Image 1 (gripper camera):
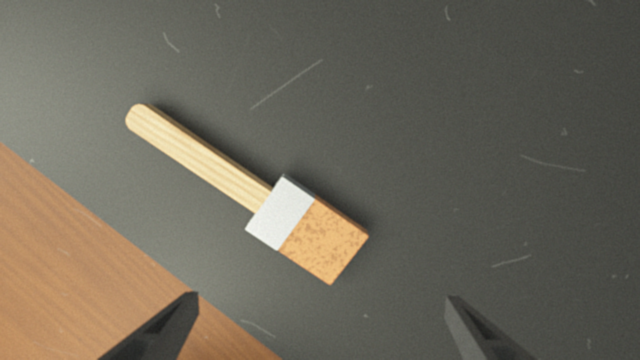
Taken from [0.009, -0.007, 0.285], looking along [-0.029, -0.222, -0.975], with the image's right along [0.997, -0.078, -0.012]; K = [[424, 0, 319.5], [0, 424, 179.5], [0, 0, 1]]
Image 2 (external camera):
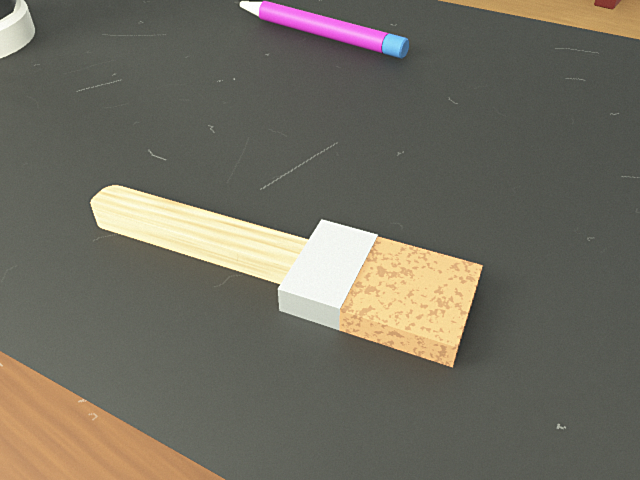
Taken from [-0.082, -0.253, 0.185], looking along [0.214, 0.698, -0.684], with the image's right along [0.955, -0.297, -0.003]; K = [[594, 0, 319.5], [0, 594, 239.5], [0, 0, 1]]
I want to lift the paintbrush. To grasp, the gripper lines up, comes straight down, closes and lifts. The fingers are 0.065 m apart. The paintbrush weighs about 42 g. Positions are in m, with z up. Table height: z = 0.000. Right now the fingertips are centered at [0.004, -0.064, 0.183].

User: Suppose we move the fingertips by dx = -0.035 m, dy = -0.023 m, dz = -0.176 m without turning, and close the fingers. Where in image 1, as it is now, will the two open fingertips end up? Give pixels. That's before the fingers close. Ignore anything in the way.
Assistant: [227, 205] and [322, 207]

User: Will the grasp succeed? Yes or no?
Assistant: No

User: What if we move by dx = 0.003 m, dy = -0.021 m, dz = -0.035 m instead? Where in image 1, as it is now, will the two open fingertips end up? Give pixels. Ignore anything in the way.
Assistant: [243, 306] and [426, 310]

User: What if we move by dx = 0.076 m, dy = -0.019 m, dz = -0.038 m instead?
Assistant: [447, 283] and [631, 286]

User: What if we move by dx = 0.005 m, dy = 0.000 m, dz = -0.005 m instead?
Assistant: [220, 292] and [457, 296]

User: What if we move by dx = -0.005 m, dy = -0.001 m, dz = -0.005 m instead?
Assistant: [187, 297] and [422, 301]

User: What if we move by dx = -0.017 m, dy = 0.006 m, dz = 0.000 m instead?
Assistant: [133, 287] and [380, 291]

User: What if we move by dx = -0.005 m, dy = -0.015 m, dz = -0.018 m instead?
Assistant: [207, 318] and [415, 321]

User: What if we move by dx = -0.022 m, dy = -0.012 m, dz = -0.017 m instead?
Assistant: [151, 315] and [360, 318]
